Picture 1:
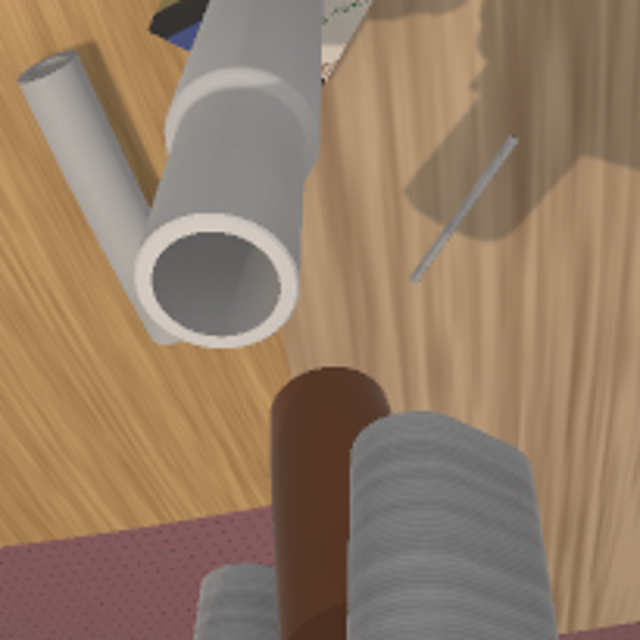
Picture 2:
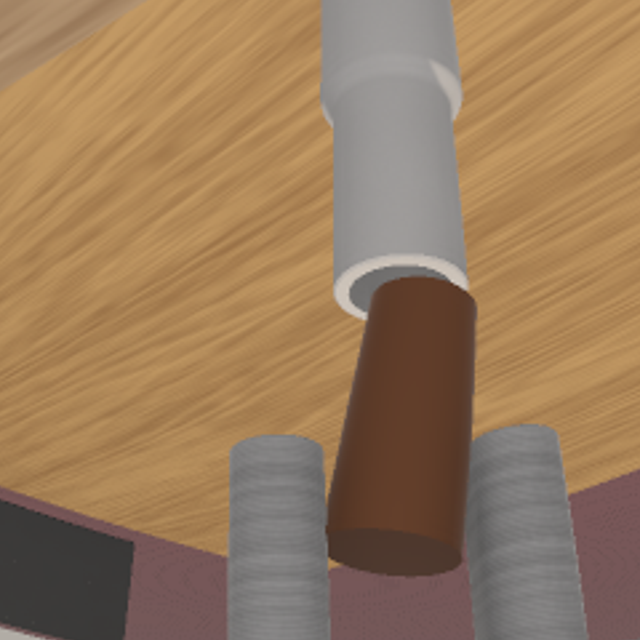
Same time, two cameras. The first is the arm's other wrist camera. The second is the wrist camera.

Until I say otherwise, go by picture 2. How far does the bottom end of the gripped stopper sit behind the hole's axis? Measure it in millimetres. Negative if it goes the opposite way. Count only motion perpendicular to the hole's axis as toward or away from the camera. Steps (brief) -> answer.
Picture 2: tip at [423, 306], hole at [400, 292]
Picture 1: tip at [329, 415], hole at [215, 286]
Let g be the gap along the axis, d the offset away from picture 2's camera, and s the offset to the right in picture 2
s ≈ 3.2 mm
In picture 2 it looks 2.1 mm out along the axis: 0.86 g + 0.51 d - 0.01 s = 2.1
In picture 1 it looks 16.0 mm across the axis (right is positive): -0.98 d - 0.22 s = 16.0
Solving: g = 12.6 mm, d = -17.0 mm
=> -17.0

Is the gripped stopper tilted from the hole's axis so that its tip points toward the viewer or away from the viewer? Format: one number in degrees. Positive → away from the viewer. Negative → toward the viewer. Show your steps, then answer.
If it were straight, the gripped stopper would be seen about 60° from end-on
It's seen about 57° from end-on
Its back end leans 60 - 57 = 3° toward the viewer, so its tip points away from the viewer
=> +3

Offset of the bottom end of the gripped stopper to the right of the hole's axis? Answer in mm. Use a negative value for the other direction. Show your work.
Tip at [423, 306], hole at [400, 292]
Gap along the axis ≈ 12.6 mm
Pushed straight in, it lands at [419, 230]
Its miss has a component of 21.4 px to the right
Scale that way ≈ 6.69 px/mm
Offset = 21.4 / 6.69 = 3.2 mm
=> +3.2

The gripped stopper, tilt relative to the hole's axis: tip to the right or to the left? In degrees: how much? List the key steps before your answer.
Tip at [423, 306]
30 mm back along its center line: [396, 511]
If it were straight, that would be at [432, 516]
The difference has a component of 35.8 px to the left
At about 8.36 px/mm, that's 35.8 / 8.36 = 4.3 mm
Its back end leans asin(4.3 / 30) = 8° that way, so its tip points to the right
=> 8° right
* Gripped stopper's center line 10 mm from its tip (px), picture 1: [339, 470]
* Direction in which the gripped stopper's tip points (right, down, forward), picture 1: [-0.14, -0.41, 0.90]
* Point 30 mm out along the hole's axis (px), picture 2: [406, 471]
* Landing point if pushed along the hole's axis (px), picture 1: [328, 347]
